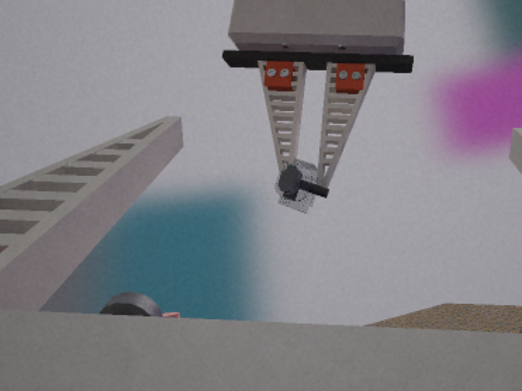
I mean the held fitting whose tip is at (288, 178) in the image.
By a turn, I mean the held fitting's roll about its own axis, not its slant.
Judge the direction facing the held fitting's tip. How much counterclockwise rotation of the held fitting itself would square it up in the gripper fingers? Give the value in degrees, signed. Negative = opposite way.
14
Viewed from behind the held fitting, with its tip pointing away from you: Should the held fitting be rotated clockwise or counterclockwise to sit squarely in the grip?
clockwise
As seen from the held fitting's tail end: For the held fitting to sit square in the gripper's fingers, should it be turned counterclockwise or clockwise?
clockwise
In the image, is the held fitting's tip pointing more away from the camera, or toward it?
toward
